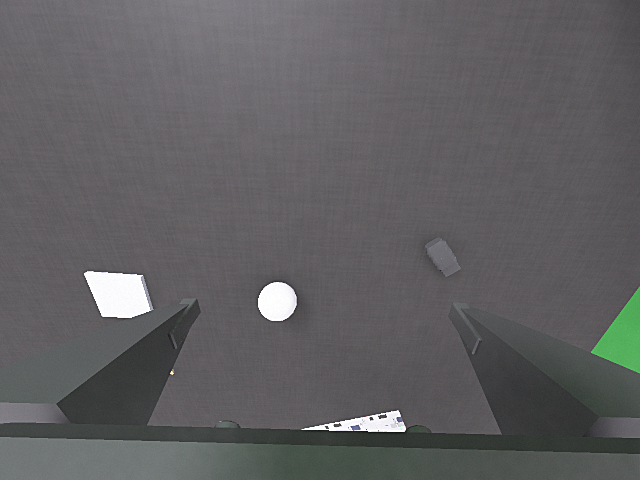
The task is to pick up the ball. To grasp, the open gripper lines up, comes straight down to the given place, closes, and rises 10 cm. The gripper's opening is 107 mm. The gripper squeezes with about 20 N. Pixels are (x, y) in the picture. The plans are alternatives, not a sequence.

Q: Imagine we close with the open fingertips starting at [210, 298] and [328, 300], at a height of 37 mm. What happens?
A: The fingers miss it, and close on air.

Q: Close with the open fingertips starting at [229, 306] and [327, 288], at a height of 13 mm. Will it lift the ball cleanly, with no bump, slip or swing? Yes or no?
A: Yes

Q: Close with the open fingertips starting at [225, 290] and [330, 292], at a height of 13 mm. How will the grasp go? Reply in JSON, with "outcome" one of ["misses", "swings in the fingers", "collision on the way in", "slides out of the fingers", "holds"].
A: {"outcome": "holds"}
